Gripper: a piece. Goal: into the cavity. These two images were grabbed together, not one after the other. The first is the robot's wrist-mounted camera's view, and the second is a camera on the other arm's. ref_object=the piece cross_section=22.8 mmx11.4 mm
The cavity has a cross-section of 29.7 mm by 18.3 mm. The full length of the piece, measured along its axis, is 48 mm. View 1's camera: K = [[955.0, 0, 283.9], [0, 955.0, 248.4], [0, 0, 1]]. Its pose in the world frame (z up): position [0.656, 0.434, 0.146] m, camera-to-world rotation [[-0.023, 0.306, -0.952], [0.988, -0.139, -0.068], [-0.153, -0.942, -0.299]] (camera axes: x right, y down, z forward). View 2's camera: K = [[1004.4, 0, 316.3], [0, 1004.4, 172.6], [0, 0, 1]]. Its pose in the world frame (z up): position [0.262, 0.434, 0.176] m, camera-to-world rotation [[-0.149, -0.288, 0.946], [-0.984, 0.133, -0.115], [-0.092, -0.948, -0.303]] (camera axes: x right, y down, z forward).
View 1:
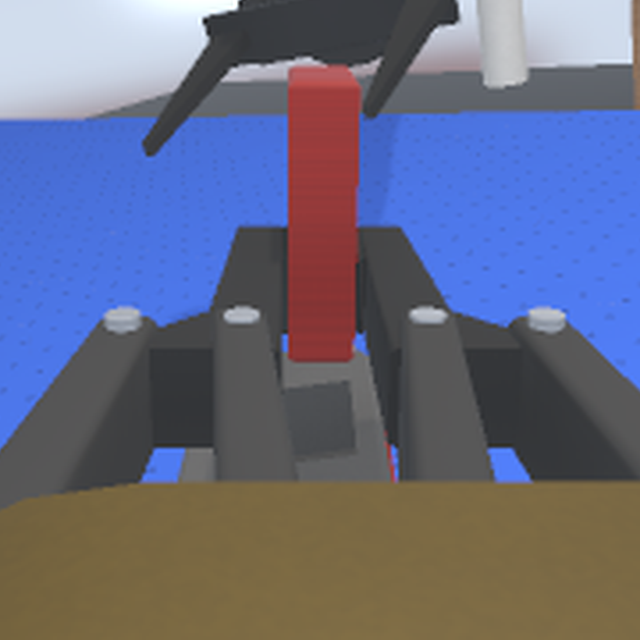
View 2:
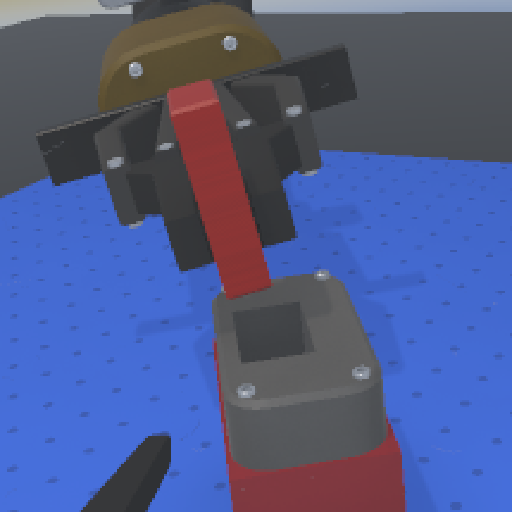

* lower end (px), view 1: x=318, y=338
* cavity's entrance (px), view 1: x=305, y=420
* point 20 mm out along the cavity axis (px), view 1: x=289, y=323
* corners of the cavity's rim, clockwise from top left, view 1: x=260, y=391, x=349, y=380, x=357, y=455, x=253, y=468
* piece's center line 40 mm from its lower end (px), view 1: x=321, y=122
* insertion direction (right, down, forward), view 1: [0.15, 0.94, 0.30]
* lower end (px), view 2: x=245, y=276
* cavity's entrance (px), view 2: x=272, y=330
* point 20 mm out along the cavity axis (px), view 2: x=263, y=258
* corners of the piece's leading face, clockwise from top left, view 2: x=223, y=266, x=259, y=255, x=269, y=287, x=231, y=299
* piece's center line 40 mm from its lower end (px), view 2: x=201, y=127
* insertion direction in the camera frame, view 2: [0.09, 0.95, 0.30]
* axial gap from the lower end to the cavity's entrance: 16.1 mm
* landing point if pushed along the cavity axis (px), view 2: x=252, y=334
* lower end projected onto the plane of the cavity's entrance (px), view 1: x=331, y=416

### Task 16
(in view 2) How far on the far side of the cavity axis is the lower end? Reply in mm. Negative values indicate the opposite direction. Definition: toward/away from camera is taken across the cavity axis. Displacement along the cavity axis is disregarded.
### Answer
-0.7

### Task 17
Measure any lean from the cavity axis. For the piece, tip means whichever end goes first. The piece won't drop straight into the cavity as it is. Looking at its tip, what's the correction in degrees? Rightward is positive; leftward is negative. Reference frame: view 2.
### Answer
-9°

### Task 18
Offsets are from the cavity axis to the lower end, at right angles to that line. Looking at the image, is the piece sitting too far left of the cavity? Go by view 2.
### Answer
Yes

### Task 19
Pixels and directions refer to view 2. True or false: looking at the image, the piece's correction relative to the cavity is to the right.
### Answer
True

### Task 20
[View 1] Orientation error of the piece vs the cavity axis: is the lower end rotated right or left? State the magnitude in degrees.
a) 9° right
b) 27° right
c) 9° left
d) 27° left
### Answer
c

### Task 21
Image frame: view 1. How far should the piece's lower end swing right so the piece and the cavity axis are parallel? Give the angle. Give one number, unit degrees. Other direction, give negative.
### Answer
9
